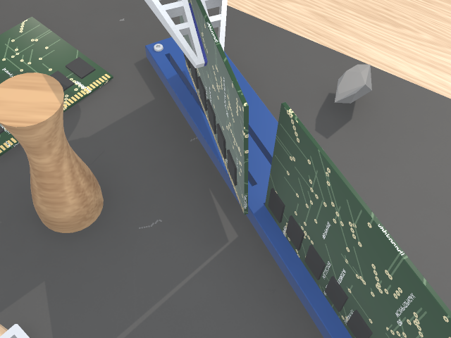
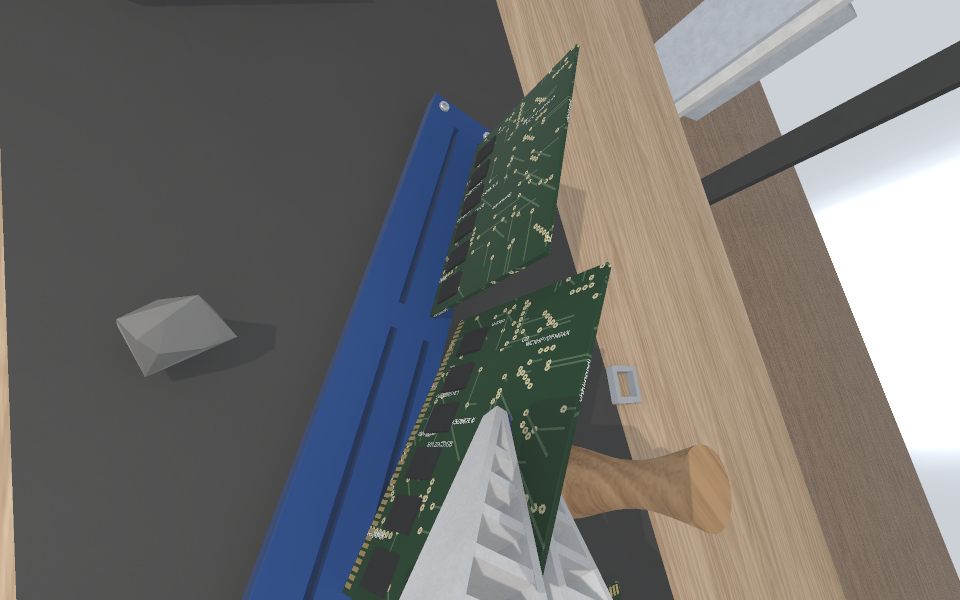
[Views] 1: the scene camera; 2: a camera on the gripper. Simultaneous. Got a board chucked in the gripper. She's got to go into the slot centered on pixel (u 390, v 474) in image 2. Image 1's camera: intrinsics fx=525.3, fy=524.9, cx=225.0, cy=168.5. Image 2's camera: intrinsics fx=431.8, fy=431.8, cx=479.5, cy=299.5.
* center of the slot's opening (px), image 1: [206, 113]
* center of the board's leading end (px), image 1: [213, 132]
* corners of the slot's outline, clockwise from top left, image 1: [165, 56], [170, 54], [256, 181], [250, 184]
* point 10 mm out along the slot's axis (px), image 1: [206, 99]
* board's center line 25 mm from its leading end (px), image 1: [210, 96]
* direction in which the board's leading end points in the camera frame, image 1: [0.03, 0.55, 0.83]
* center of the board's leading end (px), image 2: [412, 434]
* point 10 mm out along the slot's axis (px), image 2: [403, 475]
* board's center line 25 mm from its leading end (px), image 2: [455, 431]
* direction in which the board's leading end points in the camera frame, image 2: [-0.60, 0.26, 0.75]
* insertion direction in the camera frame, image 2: [-0.55, 0.29, 0.78]
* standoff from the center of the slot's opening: 2.1 mm
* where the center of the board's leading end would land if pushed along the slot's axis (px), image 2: [410, 434]
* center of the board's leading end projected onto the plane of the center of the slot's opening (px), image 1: [213, 135]
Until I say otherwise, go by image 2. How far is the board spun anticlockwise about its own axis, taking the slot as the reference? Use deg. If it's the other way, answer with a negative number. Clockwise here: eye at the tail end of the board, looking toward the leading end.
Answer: -10
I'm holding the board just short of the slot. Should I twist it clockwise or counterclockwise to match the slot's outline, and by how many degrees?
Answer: Counterclockwise, 10 degrees.
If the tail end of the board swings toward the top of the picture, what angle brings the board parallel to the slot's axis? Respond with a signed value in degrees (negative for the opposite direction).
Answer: +1
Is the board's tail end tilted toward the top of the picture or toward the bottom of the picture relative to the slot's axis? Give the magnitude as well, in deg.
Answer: down, 1°
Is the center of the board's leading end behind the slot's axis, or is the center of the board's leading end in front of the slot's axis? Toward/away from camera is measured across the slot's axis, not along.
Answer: behind
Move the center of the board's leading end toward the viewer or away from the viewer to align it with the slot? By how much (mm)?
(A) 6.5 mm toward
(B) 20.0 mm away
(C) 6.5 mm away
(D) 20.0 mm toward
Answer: A
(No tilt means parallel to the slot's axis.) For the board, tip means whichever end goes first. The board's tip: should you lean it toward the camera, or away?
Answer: away
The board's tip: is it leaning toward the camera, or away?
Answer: toward
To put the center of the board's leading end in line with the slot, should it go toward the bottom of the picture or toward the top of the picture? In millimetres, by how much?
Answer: down, 12.0 mm
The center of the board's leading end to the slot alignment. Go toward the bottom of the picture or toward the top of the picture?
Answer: down
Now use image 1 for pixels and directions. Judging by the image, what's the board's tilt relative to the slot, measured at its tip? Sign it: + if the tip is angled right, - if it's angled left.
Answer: 3°
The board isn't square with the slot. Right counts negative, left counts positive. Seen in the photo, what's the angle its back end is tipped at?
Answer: 3°
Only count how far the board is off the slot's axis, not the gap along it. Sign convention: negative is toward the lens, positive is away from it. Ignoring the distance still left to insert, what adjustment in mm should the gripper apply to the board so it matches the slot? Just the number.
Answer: 13.3
